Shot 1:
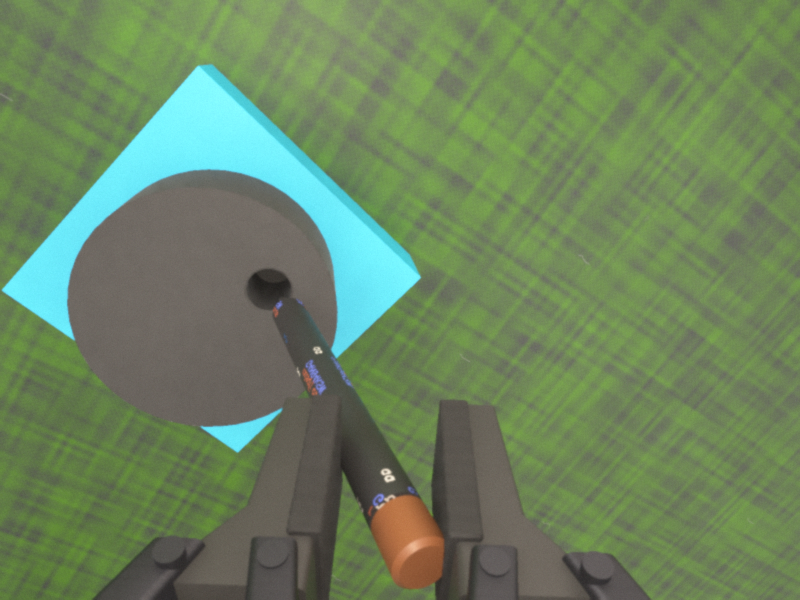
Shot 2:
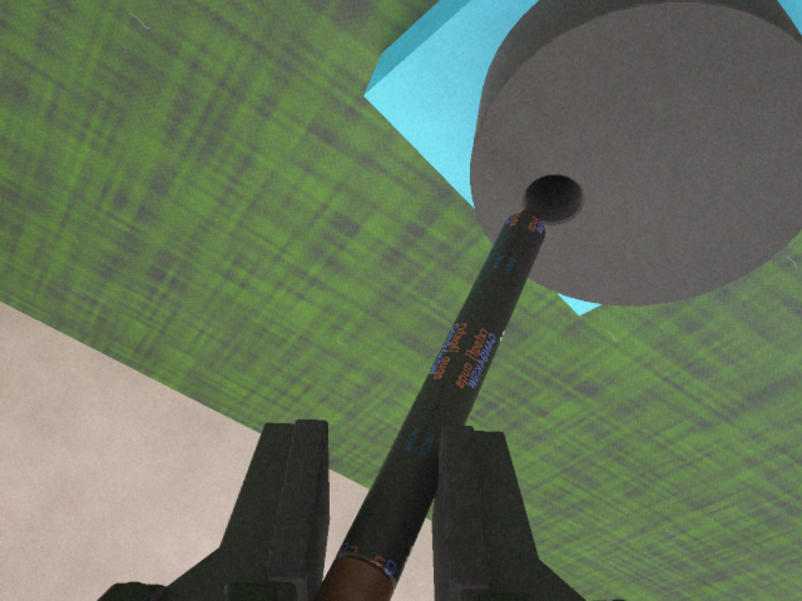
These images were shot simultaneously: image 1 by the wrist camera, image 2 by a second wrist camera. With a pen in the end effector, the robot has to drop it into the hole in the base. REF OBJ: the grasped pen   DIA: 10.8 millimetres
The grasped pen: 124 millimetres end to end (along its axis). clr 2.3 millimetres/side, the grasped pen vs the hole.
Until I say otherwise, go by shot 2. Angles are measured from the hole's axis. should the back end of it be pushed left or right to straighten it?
right

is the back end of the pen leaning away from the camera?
no

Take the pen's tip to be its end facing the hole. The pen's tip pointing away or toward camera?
away

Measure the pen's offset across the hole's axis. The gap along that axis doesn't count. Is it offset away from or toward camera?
Toward

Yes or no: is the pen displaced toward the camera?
Yes

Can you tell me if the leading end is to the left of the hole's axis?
yes

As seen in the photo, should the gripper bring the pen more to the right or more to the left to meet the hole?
It should bring it more to the right.
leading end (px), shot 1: (281, 298)
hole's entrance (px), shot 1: (268, 290)
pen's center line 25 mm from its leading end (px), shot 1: (296, 327)
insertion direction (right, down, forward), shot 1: [-0.13, -0.38, 0.92]
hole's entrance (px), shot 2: (553, 200)
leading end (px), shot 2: (537, 202)
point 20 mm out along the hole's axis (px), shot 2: (553, 244)
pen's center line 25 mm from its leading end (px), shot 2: (512, 256)
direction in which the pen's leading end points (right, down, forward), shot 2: [0.38, -0.63, 0.67]
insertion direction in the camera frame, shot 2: [0.16, -0.68, 0.72]
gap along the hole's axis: 3.8 mm
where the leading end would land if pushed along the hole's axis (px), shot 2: (538, 194)
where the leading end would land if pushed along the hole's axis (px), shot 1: (281, 294)

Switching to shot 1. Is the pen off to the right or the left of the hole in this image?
The right
